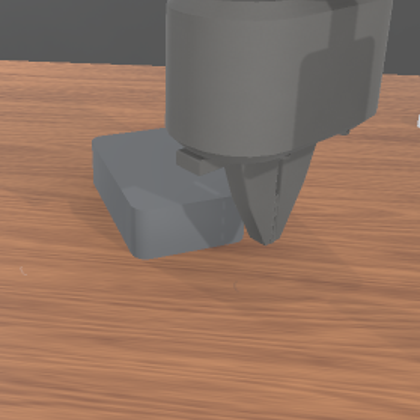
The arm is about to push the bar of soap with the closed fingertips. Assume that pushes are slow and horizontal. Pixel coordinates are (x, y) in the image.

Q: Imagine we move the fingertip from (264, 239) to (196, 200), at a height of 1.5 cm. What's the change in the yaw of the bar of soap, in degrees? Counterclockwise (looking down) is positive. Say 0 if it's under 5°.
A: 0

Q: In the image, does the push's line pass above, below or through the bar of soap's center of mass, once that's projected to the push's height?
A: Through it

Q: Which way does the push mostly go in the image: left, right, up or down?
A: left
